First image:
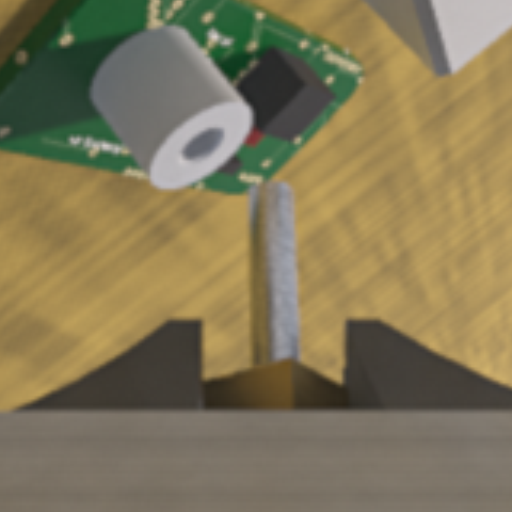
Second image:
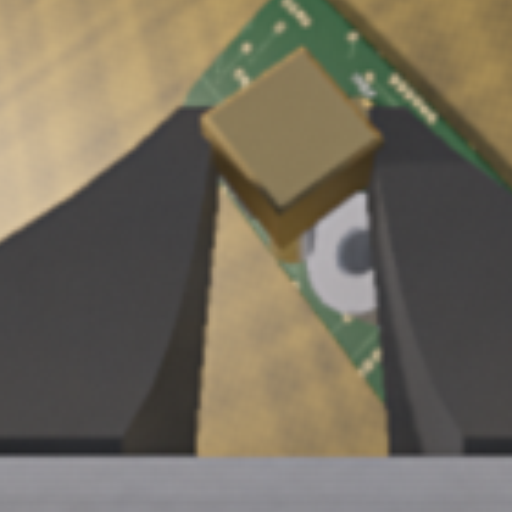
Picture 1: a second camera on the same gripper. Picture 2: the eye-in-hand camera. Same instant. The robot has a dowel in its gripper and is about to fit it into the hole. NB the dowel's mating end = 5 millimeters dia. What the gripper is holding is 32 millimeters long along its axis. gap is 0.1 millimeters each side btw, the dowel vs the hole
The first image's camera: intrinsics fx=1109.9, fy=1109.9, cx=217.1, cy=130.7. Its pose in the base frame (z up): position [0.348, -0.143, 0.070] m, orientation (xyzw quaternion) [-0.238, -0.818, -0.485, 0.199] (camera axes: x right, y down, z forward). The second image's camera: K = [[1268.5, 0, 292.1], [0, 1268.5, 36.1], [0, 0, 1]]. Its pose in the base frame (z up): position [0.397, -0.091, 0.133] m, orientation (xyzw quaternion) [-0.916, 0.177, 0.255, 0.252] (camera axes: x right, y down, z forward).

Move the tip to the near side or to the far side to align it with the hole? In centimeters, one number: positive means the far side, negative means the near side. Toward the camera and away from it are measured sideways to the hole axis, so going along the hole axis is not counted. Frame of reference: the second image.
-0.19

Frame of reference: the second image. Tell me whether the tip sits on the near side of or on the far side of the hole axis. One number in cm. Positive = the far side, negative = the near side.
0.19

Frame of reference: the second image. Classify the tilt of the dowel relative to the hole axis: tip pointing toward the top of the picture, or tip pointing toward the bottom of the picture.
down

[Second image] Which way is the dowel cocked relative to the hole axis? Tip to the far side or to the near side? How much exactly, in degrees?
far side, 30 deg
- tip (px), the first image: (270, 192)
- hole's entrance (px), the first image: (201, 146)
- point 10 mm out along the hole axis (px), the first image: (252, 212)
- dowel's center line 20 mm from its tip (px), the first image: (275, 370)
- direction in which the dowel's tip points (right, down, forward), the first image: [0.00, -0.84, 0.54]
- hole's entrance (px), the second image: (358, 252)
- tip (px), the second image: (292, 241)
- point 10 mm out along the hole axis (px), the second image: (309, 229)
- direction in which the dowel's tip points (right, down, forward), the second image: [0.00, 0.45, 0.89]
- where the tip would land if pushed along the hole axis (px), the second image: (338, 262)
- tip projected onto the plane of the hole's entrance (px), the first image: (221, 131)

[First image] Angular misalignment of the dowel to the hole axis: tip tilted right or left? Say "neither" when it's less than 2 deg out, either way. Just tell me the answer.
right
